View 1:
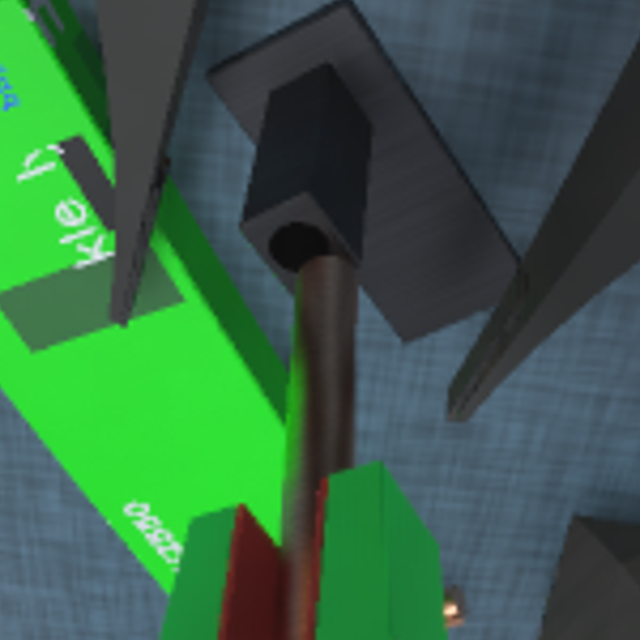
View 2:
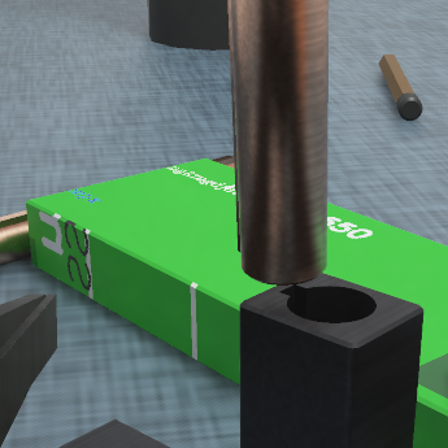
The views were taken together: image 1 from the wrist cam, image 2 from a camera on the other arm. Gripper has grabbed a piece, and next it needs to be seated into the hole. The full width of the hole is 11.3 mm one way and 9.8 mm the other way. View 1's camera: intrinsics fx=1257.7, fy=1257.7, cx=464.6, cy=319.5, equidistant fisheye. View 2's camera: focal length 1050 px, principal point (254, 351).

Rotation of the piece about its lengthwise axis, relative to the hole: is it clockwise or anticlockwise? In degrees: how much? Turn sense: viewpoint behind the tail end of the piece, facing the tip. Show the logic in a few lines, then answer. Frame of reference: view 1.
Across its tip, its midline runs from (303, 288) to (351, 269)
Matched to the hole, that would run from (304, 290) to (350, 267)
So it's rolled about 5° clockwise
So: 5° clockwise
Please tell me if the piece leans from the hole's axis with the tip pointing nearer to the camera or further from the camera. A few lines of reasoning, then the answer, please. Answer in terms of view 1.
If it were straight, the piece would be seen about 37° from end-on
It's seen about 34° from end-on
Its tail end leans 37 - 34 = 3° nearer to the camera, so its tip points further from the camera
So: Further
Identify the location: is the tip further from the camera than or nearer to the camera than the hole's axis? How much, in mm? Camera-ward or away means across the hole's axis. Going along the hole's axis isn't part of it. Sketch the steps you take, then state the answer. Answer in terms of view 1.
View 1: tip at (327, 279), hole at (300, 248)
View 2: tip at (284, 268), hole at (331, 303)
Let g be the gap along the axis, d the offset away from view 1's camera, and s the offset to the right in view 1
s ≈ 4.8 mm
In view 1 it looks 4.1 mm out along the axis: 0.59 g + 0.81 d - 0.02 s = 4.1
In view 2 it looks 3.7 mm out along the axis: 0.91 g + 0.4 d - 0.1 s = 3.7
Solving: g = 3.4 mm, d = 2.7 mm
So: 2.7 mm further
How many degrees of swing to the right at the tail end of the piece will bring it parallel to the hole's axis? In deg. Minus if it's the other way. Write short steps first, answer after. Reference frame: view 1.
Tip at (327, 279)
30 mm back along its center line: (322, 404)
If it were straight, that would be at (312, 412)
The difference has a component of 8.7 px to the right
At about 7.38 px/mm, that's 8.7 / 7.38 = 1.2 mm
Its tail end leans asin(1.2 / 30) = 2° that way, so its tip points to the left
So: -2
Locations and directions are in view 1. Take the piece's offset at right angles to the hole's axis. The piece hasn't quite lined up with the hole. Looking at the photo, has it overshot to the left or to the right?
It has overshot to the right.
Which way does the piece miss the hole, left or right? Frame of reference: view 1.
right
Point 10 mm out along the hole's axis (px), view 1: (294, 287)
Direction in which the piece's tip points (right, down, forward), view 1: [-0.07, -0.59, 0.80]
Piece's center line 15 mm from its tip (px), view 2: (282, 135)
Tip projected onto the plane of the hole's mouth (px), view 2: (283, 297)
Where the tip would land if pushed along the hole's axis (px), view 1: (328, 265)
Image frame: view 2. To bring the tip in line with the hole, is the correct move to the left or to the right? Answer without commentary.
Right
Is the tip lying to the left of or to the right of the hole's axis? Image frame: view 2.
Left
